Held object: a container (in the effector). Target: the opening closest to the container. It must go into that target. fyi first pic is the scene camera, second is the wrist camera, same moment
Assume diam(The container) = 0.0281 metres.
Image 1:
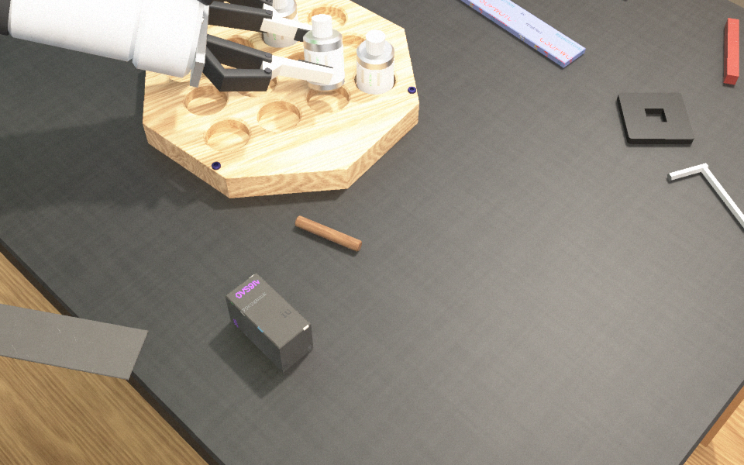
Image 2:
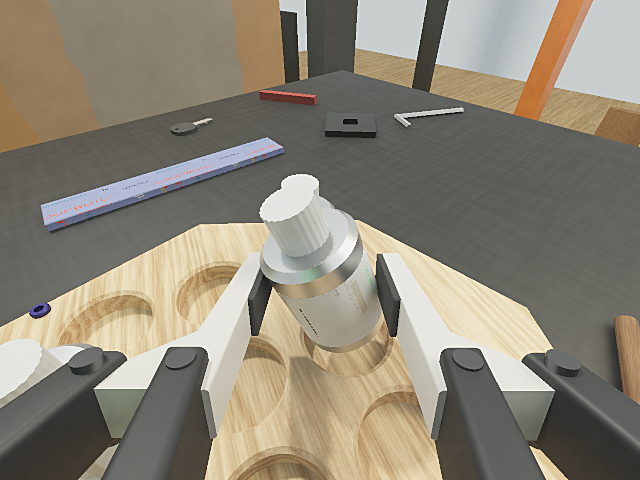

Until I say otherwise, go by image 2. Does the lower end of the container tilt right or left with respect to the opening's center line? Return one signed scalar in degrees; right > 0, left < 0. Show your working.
Lower end at (345, 316)
50 mm back along its center line: (287, 204)
If it were straight, that would be at (355, 193)
The difference has a component of 66.4 px left
At about 4.15 px/mm, that's 66.4 / 4.15 = 16.0 mm
Its back end leans asin(16.0 / 50) = 19° that way, so its lower end points right
Answer: 19

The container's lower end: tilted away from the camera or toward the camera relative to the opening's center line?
away

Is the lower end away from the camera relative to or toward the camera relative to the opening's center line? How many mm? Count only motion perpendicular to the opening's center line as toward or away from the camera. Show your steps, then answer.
Image 2: lower end at (345, 316), opening at (346, 331)
Image 1: lower end at (325, 84), opening at (327, 96)
Let g be the gap along the axis, d the offset away from image 2's camera, and s the offset to the right in image 2
s ≈ -0.8 mm
In image 2 it looks 4.9 mm out along the axis: 0.53 g + 0.85 d + 0.01 s = 4.9
In image 1 it looks 8.4 mm out along the axis: 0.72 g - 0.09 d - 0.69 s = 8.4
Solving: g = 10.8 mm, d = -0.9 mm
Answer: toward, 0.9 mm
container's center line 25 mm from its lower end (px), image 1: (323, 52)
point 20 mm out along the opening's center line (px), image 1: (326, 76)
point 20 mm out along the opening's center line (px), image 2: (349, 297)
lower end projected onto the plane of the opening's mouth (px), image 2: (343, 333)
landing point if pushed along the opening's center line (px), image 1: (326, 95)
